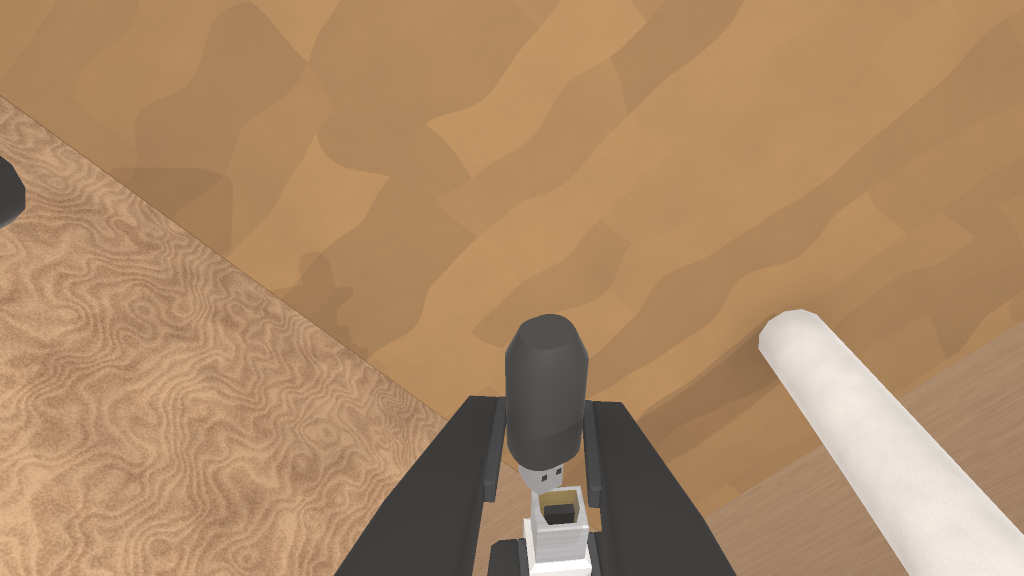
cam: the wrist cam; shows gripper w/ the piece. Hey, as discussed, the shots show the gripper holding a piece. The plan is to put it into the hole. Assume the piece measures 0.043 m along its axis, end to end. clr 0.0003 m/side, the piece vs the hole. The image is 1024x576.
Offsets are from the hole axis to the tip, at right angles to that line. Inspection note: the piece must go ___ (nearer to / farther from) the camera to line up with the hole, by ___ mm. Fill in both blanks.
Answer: Nearer to, 4.6 mm
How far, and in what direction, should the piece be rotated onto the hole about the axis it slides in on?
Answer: 22.5 degrees clockwise
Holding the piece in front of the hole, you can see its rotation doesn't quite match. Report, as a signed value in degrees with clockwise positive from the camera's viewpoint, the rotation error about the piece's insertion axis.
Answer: -22.5 degrees
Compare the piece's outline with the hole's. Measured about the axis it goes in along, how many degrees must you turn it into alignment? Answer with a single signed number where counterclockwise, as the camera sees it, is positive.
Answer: -22.5 degrees
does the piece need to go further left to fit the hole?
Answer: no
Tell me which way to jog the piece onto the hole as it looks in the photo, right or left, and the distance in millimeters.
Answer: Right, 4.2 millimeters
